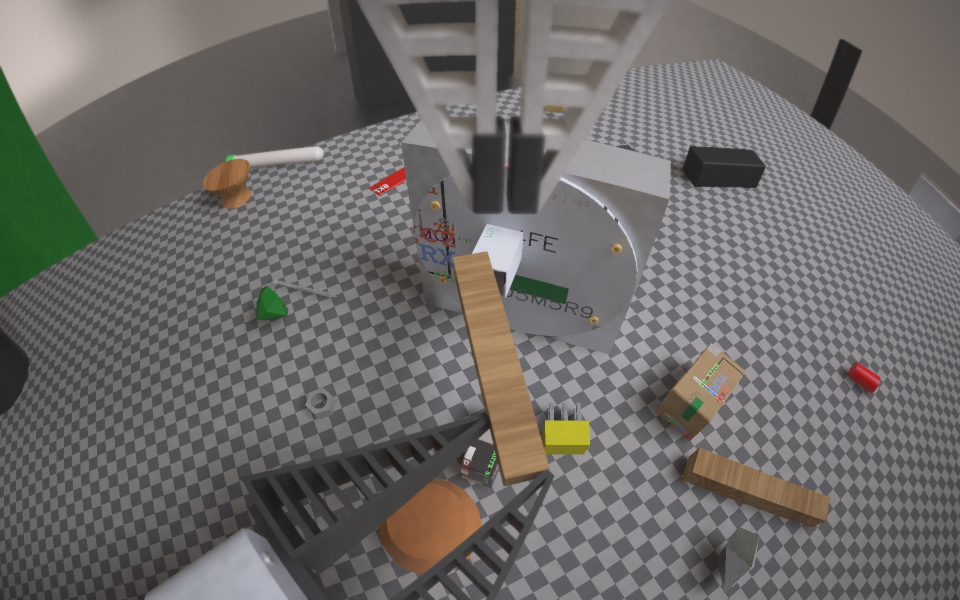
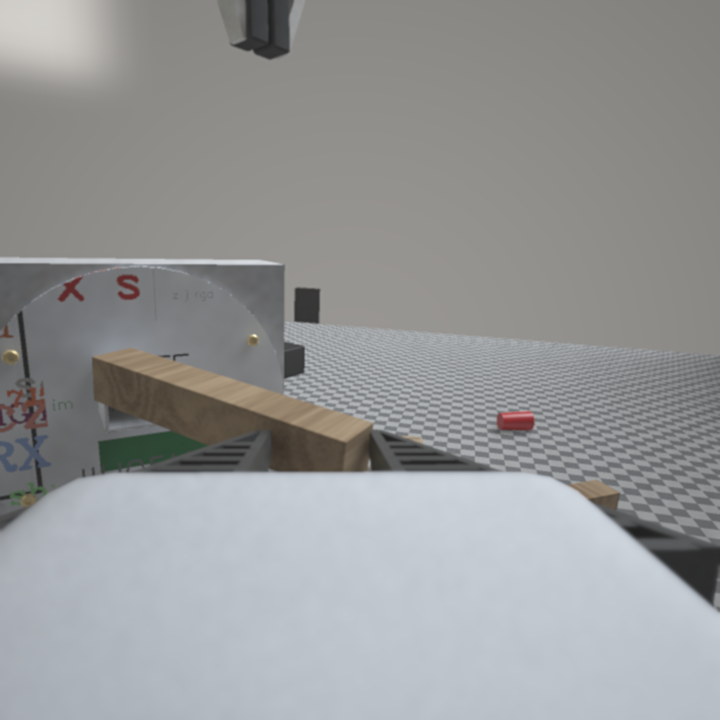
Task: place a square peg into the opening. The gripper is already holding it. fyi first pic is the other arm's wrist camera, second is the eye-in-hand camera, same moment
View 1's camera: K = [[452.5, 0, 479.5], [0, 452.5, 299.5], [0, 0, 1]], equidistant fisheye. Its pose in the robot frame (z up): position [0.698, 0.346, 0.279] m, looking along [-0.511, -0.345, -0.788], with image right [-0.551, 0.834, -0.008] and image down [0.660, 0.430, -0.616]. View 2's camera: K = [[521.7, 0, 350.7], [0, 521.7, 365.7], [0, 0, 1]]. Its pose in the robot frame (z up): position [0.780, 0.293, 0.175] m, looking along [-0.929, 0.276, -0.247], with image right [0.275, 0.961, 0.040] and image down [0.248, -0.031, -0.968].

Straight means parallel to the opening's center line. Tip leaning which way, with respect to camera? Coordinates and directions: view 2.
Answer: Toward the camera.
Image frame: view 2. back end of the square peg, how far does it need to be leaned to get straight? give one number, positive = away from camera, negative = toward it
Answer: -17°
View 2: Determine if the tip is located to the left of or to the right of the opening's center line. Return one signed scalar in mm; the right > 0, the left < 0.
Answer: -1.2
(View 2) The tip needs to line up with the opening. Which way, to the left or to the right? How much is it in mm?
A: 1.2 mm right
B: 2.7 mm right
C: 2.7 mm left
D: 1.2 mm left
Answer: A
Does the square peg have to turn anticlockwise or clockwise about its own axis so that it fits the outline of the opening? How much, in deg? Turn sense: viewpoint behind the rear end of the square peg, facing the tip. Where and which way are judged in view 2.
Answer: 0 deg
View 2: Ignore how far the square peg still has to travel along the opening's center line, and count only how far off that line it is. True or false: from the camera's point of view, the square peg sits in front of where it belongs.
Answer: True
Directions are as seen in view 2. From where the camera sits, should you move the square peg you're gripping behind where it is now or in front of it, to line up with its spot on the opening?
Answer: Behind
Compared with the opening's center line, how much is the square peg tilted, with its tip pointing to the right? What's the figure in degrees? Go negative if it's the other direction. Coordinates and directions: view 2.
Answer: -28
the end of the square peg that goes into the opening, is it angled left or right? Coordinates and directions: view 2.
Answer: left
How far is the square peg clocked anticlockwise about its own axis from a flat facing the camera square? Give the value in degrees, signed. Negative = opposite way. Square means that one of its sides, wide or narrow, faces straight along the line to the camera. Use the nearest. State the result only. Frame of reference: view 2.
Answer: 30
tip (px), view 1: (470, 265)
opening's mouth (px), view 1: (487, 280)
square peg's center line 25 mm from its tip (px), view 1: (482, 309)
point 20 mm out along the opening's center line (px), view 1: (473, 311)
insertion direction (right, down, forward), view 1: [0.33, -0.74, 0.58]
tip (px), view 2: (113, 373)
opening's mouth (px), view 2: (132, 404)
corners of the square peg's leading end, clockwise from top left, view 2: (91, 356), (131, 347), (132, 388), (94, 400)
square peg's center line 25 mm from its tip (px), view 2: (162, 390)
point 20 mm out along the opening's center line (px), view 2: (141, 421)
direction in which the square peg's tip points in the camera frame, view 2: [-0.87, -0.23, 0.43]
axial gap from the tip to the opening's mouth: 5.0 mm
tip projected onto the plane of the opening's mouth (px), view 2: (111, 370)
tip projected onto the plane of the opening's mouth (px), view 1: (474, 257)
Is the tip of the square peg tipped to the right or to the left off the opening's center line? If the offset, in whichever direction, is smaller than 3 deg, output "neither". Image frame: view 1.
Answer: left
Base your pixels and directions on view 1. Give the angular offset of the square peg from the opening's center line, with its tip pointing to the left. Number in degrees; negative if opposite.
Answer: 32
